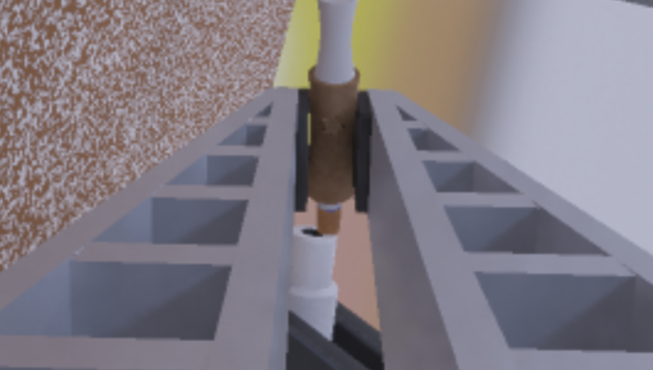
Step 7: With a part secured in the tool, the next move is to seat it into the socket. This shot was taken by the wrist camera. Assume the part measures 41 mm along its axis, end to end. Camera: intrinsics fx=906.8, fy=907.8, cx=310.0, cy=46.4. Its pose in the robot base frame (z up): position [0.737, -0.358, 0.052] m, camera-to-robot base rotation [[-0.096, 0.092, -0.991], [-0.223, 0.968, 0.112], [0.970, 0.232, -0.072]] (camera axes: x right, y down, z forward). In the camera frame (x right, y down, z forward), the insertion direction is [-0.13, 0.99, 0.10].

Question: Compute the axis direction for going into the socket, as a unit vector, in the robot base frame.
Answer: [0.00, 1.00, 0.09]
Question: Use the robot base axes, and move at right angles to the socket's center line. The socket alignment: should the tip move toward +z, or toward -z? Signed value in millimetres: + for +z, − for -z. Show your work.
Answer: Move to the right ≈ -2.4 mm, along [-0.04, -0.09, 0.99]
Move further from the camera ≈ 16.2 mm, along [-1.00, 0.00, -0.04]
z: -2.4 × 0.99 + 16.2 × -0.04 = -3.0 mm
Final answer: -3.0
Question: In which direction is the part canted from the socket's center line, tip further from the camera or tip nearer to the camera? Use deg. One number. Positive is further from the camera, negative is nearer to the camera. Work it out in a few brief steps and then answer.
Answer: If it were straight, the part would be seen about 73° from end-on
It's seen about 52° from end-on
Its tail end leans 73 - 52 = 21° nearer to the camera, so its tip points further from the camera
Final answer: 21
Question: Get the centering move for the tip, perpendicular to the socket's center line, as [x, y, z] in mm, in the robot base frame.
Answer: [-16.0, 0.3, -3.1]
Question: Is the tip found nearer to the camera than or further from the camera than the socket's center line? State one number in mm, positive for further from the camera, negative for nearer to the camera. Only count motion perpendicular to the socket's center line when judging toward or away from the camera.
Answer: -16.2
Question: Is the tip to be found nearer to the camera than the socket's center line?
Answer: Yes
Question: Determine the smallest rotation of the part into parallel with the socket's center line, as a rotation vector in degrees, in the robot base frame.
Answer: [-4, 2, -21]
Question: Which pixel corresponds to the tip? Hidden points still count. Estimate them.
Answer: [328, 228]
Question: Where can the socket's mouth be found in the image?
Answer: [313, 232]
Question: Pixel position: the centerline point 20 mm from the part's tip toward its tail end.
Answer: [332, 121]
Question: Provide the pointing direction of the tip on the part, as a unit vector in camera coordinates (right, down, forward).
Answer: [-0.02, 0.89, 0.45]
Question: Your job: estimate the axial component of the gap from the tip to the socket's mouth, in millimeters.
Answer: 6.1
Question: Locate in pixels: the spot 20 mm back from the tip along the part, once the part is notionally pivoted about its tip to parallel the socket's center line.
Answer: [345, 105]
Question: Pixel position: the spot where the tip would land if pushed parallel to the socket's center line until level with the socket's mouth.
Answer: [322, 265]
